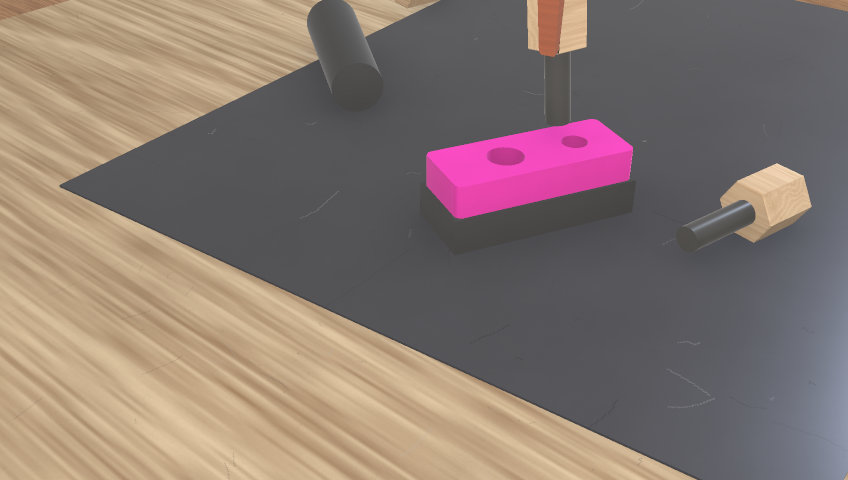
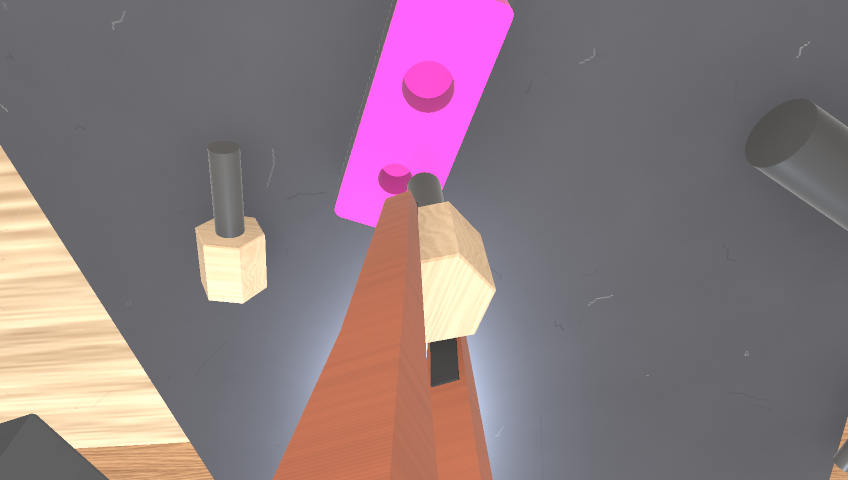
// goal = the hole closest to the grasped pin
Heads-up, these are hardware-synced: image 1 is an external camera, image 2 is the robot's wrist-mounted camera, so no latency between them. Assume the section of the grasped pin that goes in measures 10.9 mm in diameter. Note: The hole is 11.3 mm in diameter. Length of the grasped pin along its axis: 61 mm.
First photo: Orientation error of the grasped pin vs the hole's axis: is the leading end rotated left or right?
right
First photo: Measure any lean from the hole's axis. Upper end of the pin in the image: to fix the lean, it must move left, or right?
right
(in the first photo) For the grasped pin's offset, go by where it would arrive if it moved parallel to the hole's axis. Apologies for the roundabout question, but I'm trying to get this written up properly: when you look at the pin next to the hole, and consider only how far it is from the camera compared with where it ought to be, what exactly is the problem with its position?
It's too far from the camera
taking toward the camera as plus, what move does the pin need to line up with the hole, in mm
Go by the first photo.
+5.7 mm
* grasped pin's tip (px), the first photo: (557, 120)
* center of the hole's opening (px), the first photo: (574, 141)
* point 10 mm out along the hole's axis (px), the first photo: (576, 120)
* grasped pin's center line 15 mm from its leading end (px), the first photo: (557, 87)
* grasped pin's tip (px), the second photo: (424, 187)
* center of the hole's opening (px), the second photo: (395, 179)
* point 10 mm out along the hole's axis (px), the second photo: (393, 193)
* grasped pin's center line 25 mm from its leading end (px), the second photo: (428, 225)
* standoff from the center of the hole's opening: 6.4 mm
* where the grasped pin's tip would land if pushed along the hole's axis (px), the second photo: (424, 178)
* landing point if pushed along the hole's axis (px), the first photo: (556, 134)
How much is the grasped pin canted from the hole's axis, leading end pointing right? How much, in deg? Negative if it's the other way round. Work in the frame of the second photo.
-3
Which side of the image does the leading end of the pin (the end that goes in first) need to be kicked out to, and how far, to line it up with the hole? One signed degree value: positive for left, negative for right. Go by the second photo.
-3°
